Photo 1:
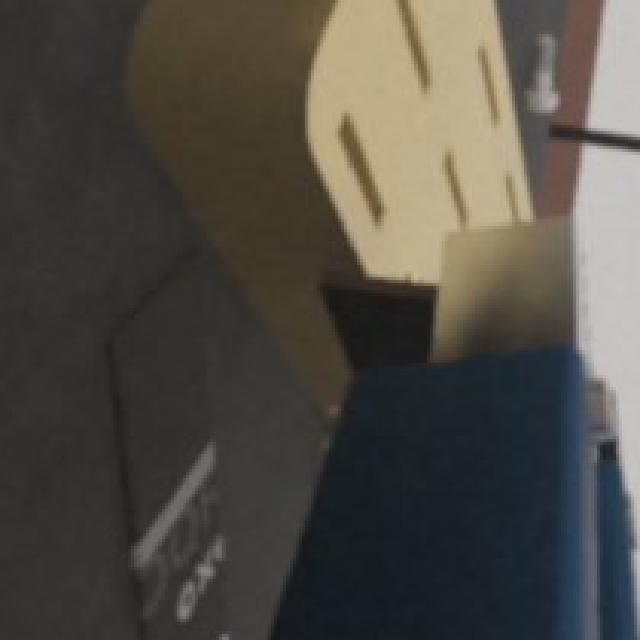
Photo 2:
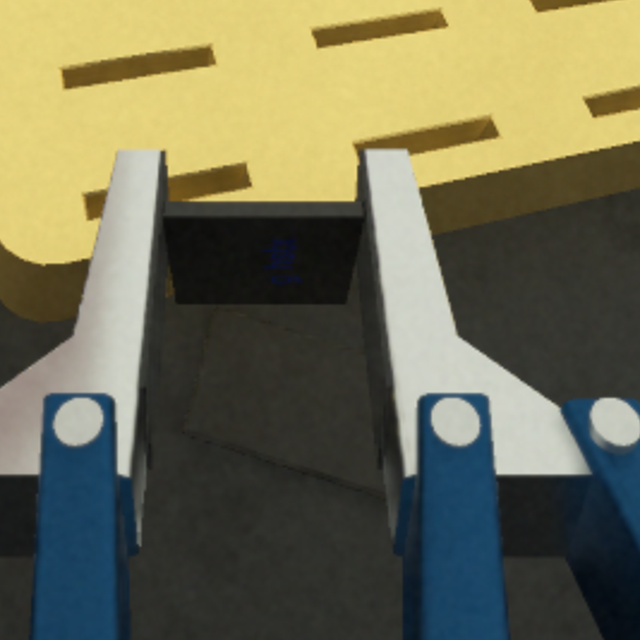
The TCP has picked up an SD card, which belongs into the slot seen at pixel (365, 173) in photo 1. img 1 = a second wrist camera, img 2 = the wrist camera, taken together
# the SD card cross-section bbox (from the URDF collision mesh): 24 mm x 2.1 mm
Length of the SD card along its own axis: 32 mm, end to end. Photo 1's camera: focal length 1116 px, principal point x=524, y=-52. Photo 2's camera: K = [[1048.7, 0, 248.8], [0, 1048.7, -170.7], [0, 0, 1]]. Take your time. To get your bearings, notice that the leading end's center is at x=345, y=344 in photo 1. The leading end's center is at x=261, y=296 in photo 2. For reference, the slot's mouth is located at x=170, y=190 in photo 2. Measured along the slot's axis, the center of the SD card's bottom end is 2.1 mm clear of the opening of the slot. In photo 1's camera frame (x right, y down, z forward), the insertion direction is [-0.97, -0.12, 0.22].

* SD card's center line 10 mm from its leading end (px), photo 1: x=418, y=355
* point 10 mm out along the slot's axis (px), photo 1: x=438, y=186
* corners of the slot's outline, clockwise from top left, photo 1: x=349, y=107, x=387, y=208, x=379, y=232, x=339, y=132
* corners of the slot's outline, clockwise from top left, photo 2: x=84, y=195, x=246, y=163, x=252, y=185, x=88, y=218
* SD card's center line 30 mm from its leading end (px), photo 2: x=263, y=215
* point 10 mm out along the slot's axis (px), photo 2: x=177, y=159
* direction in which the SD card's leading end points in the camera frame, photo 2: [0.00, 0.66, 0.75]
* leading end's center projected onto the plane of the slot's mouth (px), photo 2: x=258, y=302
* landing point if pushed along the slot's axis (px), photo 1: x=330, y=340

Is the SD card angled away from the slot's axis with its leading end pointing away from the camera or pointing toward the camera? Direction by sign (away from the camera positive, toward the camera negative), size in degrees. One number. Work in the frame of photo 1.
+9

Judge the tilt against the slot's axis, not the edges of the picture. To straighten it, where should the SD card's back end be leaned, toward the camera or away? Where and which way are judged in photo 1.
It should be leaned away from the camera.

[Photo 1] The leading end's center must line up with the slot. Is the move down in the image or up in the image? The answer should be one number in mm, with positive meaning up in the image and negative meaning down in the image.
+20.7

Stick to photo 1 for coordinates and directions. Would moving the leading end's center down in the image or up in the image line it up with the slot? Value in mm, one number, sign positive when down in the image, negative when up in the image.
-20.7

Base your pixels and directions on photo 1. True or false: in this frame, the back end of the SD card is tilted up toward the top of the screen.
True

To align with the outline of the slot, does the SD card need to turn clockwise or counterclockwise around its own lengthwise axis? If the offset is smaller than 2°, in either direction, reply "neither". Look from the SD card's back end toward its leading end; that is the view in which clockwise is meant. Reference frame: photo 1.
counterclockwise

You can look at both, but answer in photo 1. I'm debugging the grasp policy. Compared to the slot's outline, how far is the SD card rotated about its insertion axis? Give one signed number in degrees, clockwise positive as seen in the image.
16°

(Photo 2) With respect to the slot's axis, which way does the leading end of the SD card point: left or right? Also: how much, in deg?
right, 8°

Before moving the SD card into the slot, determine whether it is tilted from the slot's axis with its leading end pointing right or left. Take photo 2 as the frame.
right
